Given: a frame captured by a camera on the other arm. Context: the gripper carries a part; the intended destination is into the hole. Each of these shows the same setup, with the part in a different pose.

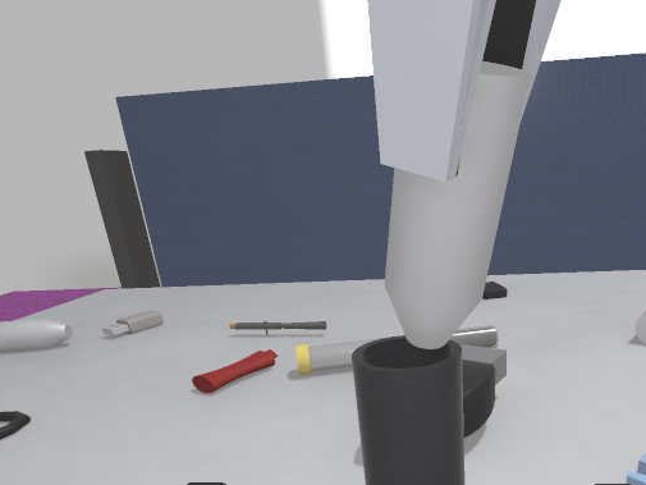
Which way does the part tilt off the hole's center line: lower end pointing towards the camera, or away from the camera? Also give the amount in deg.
15° away

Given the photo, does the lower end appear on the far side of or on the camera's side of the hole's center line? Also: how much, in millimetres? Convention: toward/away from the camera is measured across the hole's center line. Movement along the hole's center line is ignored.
3 mm to the camera's side

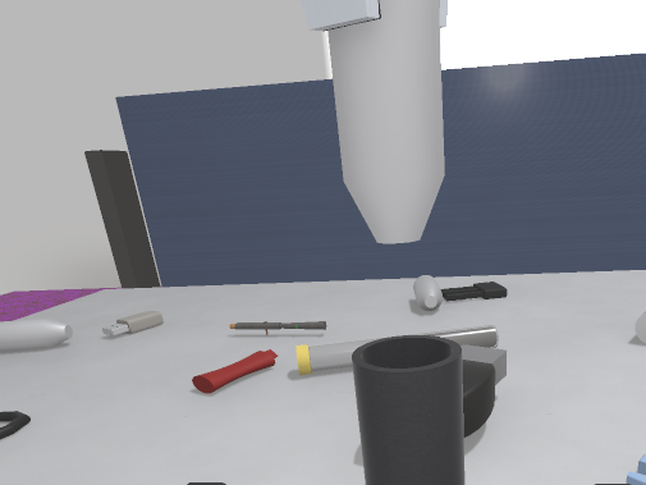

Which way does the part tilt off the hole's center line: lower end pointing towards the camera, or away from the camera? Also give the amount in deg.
0°

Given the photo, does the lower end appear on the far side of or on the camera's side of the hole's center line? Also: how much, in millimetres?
0 mm

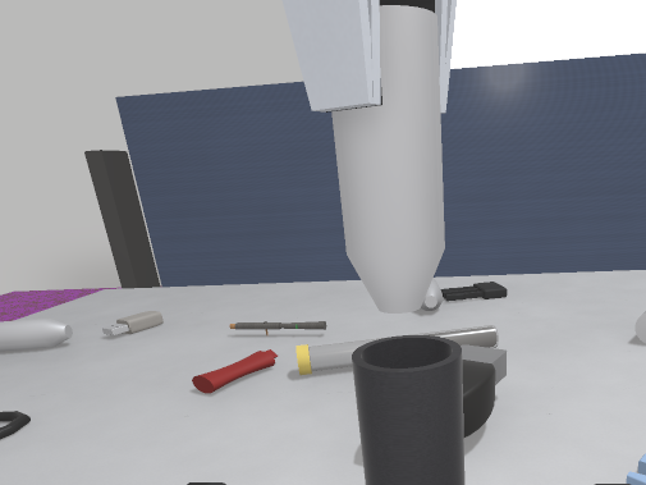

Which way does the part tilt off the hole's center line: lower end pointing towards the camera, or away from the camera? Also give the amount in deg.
0°

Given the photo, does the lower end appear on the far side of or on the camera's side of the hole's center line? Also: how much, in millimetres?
3 mm to the camera's side

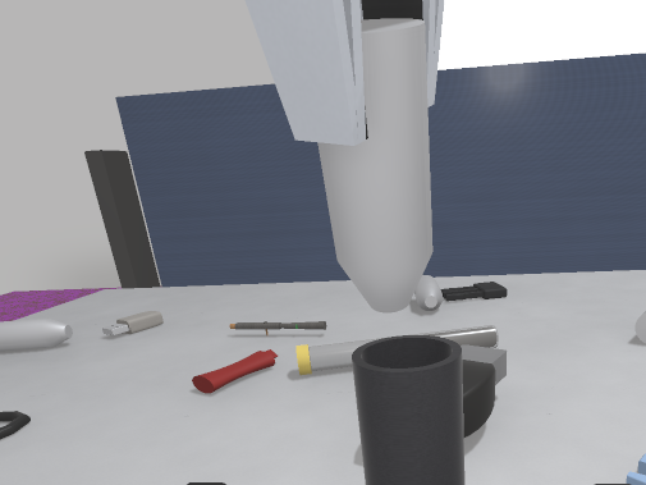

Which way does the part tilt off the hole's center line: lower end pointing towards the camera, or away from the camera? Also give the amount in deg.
17° away

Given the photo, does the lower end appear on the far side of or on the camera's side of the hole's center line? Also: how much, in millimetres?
3 mm to the far side

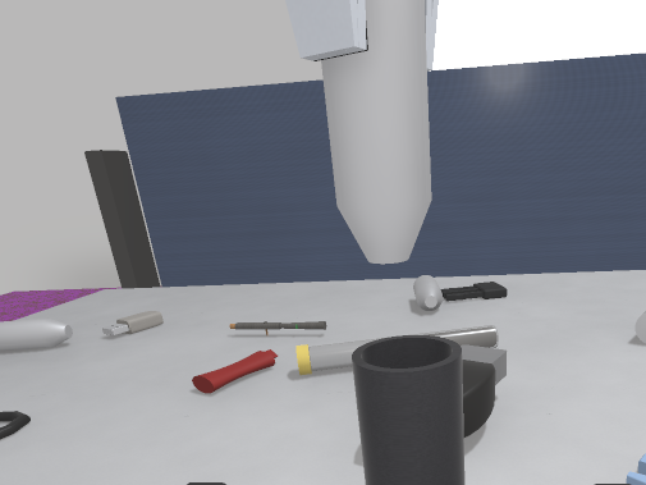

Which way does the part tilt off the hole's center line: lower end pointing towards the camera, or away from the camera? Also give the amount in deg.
2° away

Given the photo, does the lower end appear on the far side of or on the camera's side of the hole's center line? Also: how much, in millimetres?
6 mm to the far side

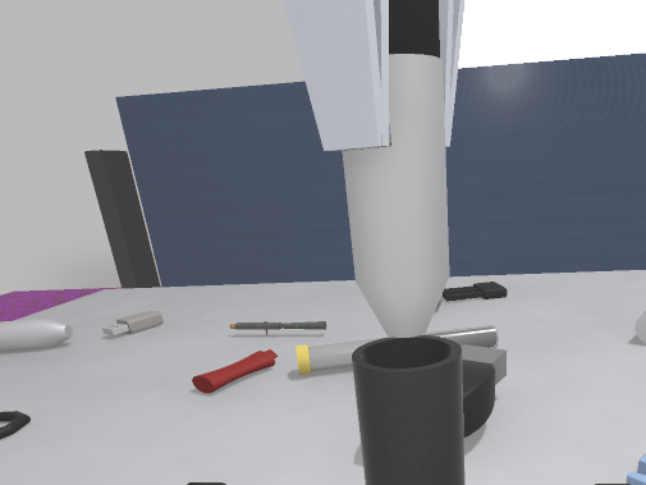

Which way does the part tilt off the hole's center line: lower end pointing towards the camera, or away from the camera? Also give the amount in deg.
0°

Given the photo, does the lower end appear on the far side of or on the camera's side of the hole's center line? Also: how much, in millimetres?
0 mm

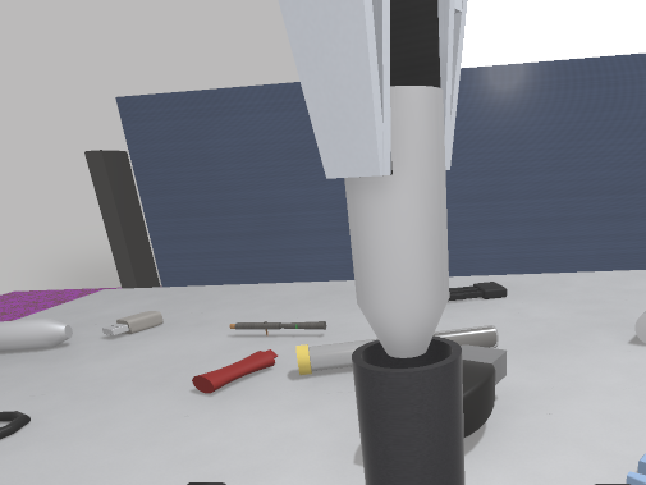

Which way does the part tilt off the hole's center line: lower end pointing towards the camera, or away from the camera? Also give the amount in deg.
0°

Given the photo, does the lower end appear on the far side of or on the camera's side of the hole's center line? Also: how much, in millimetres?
0 mm
